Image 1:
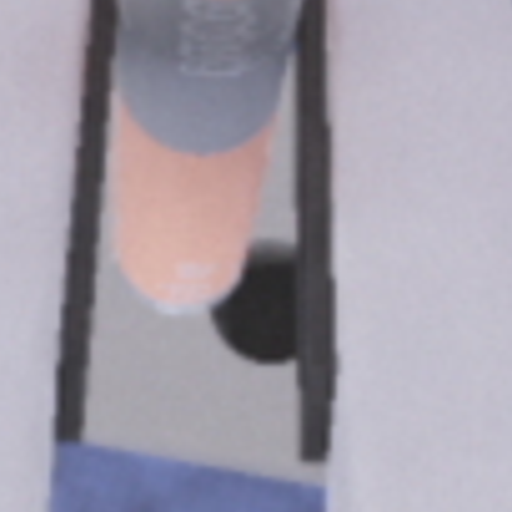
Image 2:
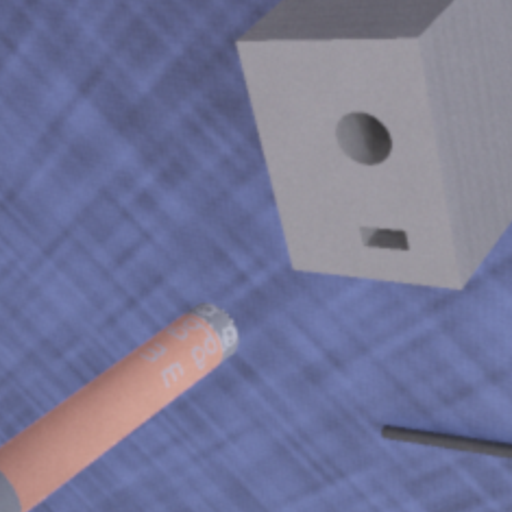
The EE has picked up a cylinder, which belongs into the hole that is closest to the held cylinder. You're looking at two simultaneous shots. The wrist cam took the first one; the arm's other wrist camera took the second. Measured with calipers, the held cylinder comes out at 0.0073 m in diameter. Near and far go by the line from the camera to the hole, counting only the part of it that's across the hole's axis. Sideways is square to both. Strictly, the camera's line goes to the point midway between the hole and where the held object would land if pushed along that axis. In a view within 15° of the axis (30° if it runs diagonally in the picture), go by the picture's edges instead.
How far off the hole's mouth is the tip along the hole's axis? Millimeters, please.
41.6 mm

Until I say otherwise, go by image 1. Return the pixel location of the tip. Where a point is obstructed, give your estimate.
(178, 250)

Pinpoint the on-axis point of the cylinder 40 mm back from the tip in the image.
(201, 56)

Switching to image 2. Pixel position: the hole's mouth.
(363, 138)

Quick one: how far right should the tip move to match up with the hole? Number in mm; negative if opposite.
-2.5

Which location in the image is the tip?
(219, 325)

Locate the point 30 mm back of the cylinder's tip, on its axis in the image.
(45, 455)

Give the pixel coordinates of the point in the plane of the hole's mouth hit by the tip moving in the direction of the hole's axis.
(373, 153)

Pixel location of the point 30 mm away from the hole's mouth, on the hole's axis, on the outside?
(255, 256)

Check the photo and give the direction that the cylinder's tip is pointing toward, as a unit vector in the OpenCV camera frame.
[0.72, -0.48, 0.51]

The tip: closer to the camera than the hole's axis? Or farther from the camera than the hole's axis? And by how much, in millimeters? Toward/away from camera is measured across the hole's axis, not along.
farther, 0.9 mm

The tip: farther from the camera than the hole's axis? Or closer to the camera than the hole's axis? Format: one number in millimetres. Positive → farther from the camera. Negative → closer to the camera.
0.9

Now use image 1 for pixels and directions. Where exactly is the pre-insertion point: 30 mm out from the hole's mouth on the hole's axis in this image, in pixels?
(238, 258)

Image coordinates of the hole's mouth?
(270, 301)

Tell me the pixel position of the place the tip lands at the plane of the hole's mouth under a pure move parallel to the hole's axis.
(234, 311)

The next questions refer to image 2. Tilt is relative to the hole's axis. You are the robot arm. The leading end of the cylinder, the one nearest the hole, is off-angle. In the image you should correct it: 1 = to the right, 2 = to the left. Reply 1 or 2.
2

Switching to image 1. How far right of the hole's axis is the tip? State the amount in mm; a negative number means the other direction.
-2.5

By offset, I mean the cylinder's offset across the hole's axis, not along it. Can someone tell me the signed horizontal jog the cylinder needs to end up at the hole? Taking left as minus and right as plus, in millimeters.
+2.5 mm

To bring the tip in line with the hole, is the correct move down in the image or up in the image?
up
